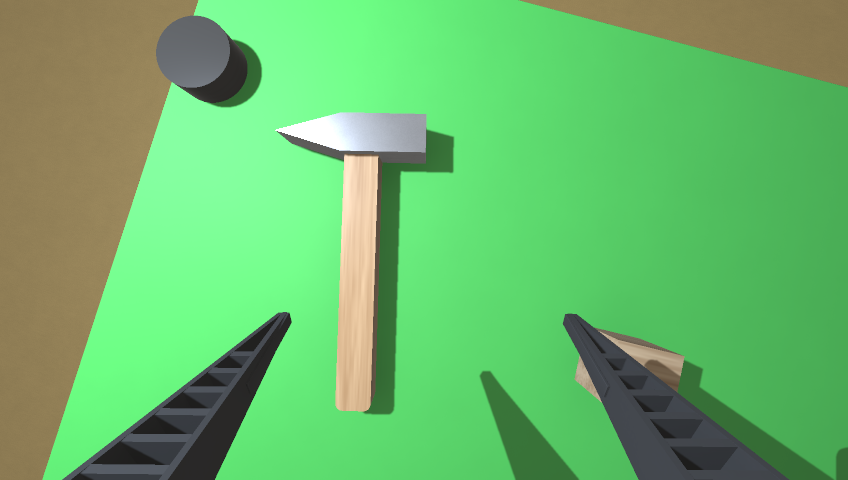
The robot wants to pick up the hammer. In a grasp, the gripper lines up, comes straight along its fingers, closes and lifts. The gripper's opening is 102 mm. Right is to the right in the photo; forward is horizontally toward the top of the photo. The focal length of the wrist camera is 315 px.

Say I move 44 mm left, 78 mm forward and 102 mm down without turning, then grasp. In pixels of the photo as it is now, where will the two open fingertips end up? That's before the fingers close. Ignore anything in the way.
(293, 177) and (436, 177)

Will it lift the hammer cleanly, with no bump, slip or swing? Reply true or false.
true

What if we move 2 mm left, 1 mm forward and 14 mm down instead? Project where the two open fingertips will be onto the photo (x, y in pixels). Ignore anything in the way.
(300, 308) and (544, 310)

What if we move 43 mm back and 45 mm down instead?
(327, 384) and (526, 385)
